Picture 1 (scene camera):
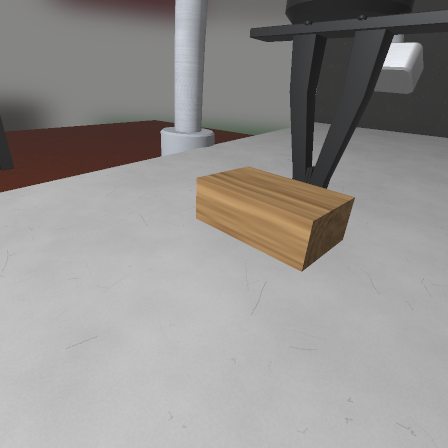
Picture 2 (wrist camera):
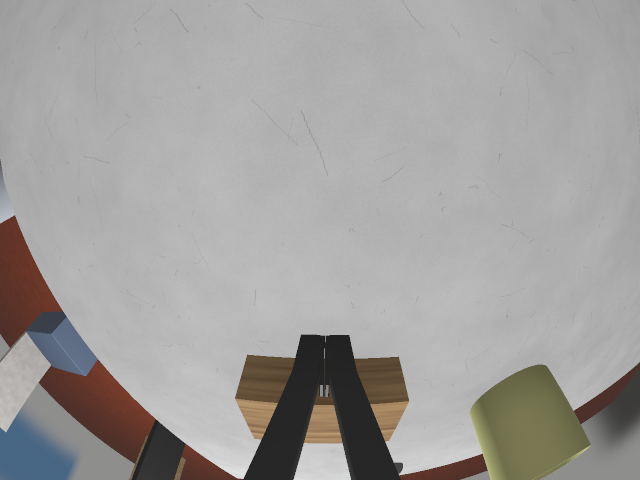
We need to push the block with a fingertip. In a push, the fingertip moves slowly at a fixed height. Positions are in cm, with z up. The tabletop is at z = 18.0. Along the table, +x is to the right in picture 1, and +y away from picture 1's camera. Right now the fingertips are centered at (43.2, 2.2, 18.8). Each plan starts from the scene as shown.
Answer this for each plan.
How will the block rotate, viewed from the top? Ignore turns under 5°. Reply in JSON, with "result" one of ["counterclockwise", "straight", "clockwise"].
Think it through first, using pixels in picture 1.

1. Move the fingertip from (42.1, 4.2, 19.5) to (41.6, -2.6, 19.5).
Center of mass: (269, 208)
Path: (287, 186) to (302, 218)
Looking along the push, its line passes 2.1 cm left of the center of mass.
Pushing on the left turns it clockwise.
Answer: {"result": "clockwise"}

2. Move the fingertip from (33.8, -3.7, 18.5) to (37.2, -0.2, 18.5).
Center of mass: (269, 208)
Path: (180, 233) to (233, 213)
Looking along the push, its line passes 2.6 cm left of the center of mass.
Pushing on the left turns it clockwise.
Answer: {"result": "clockwise"}

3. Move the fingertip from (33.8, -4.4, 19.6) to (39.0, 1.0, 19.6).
Center of mass: (269, 208)
Path: (179, 222) to (257, 195)
Looking along the push, its line passes 2.1 cm left of the center of mass.
Pushing on the left turns it clockwise.
Answer: {"result": "clockwise"}
